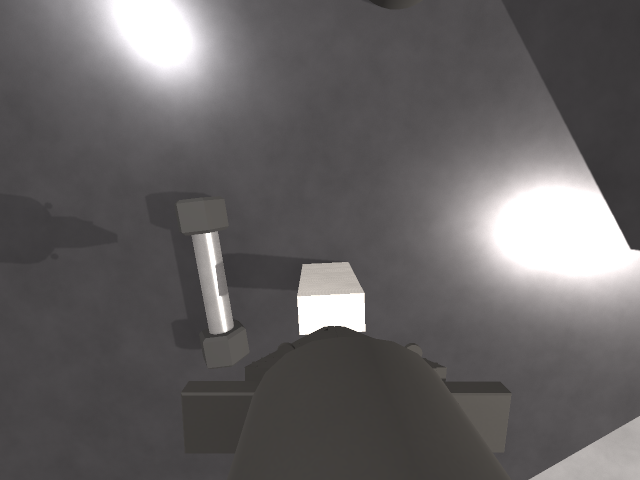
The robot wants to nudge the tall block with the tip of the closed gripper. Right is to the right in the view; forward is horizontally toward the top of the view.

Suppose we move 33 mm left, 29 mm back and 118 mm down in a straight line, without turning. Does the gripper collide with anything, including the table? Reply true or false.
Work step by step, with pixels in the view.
Path of the gripper's tip: [334, 333] to [287, 302]
Height above the table: 175 mm to 57 mm
After 80 mm, a finger hits the tall block at [298, 304].
Answer: true
